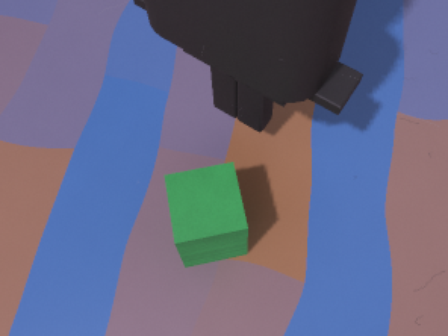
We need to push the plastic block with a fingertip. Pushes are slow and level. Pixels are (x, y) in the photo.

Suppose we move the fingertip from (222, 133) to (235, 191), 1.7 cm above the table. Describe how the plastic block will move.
It slides, and turns clockwise by about 25° (seen from above).
